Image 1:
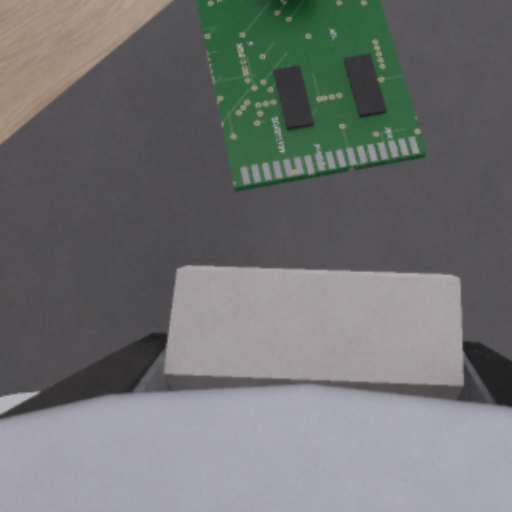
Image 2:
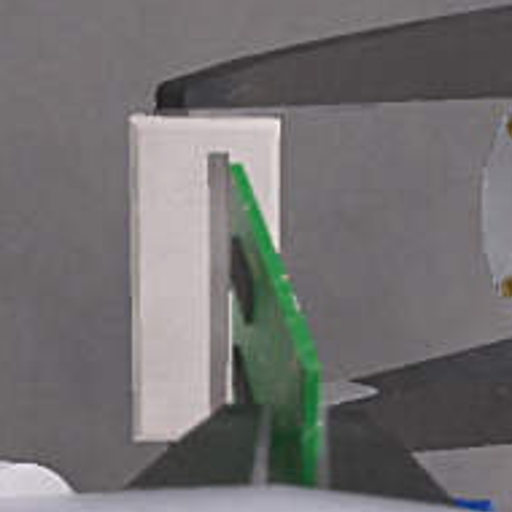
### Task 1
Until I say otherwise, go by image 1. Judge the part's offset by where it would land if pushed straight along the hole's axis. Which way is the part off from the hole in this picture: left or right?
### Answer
right

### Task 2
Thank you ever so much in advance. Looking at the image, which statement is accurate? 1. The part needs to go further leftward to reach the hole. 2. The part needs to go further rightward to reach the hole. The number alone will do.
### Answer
1

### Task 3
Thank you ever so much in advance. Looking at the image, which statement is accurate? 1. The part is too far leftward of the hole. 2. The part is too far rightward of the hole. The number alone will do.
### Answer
2

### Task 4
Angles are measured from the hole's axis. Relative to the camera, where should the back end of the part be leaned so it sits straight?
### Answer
Away from the camera

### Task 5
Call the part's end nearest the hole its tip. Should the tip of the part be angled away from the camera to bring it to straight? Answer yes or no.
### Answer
no

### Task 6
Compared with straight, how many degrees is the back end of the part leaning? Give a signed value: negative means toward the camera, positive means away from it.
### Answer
-4.6°

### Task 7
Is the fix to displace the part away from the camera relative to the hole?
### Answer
Yes

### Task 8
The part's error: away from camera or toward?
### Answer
Toward the camera.

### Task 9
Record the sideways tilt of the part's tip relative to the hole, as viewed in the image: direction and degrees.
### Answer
Right, 14.9°
